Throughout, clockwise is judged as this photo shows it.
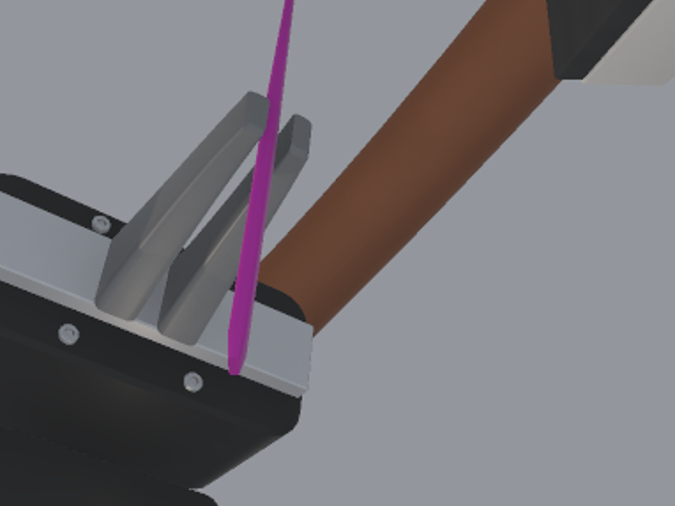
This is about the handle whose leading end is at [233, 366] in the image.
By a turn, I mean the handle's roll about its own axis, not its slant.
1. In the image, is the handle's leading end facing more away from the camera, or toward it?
toward
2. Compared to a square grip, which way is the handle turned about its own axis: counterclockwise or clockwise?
counterclockwise
